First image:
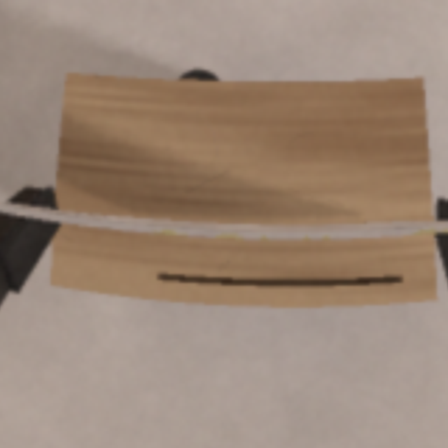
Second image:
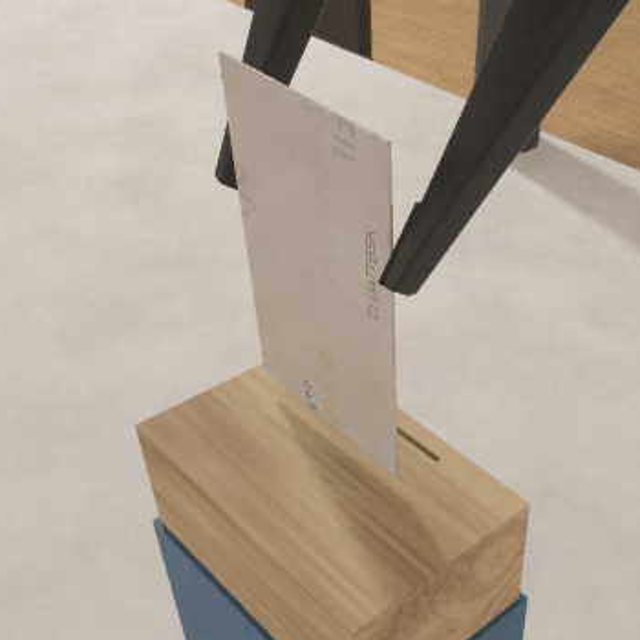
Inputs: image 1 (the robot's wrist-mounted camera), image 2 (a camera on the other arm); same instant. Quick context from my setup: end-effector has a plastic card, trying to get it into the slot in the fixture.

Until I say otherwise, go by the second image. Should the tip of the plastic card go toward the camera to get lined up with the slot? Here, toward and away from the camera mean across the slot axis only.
No

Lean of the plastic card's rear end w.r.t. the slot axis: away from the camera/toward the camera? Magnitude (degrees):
Toward, 1.5°

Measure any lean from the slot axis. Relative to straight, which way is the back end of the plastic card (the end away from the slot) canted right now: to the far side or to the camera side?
Camera side
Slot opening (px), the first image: [278, 282]
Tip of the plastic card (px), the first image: [276, 226]
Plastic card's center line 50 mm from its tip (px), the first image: [245, 229]
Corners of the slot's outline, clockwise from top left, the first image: [159, 272], [400, 275], [400, 282], [159, 280]
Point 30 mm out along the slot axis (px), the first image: [267, 300]
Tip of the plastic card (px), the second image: [327, 419]
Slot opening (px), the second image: [368, 408]
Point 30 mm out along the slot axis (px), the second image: [364, 315]
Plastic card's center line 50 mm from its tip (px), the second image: [312, 252]
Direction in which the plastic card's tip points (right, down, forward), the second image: [-0.05, 0.74, 0.67]
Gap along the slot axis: 0.41 cm
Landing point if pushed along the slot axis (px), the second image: [328, 431]
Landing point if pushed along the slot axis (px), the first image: [277, 226]
